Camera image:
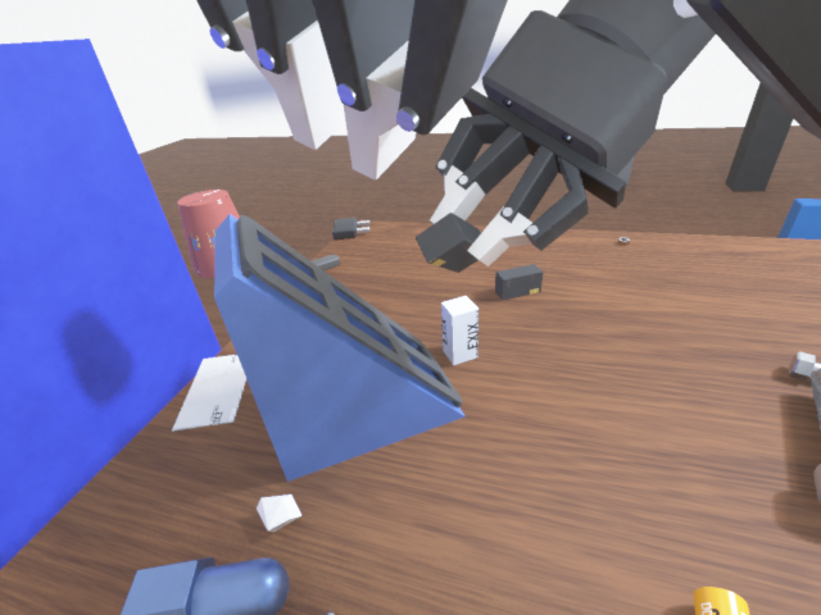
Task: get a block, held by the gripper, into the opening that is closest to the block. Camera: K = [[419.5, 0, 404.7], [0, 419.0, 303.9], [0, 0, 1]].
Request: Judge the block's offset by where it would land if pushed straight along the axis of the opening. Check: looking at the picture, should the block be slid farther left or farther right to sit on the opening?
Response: Farther right
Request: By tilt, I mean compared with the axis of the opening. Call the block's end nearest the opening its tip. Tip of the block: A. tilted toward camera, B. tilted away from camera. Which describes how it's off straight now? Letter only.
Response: B
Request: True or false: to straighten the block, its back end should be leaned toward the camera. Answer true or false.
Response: false
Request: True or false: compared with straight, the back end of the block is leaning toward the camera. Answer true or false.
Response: true
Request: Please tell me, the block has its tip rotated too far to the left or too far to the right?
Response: Too far to the left.
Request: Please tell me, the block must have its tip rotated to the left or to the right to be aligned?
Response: To the right.
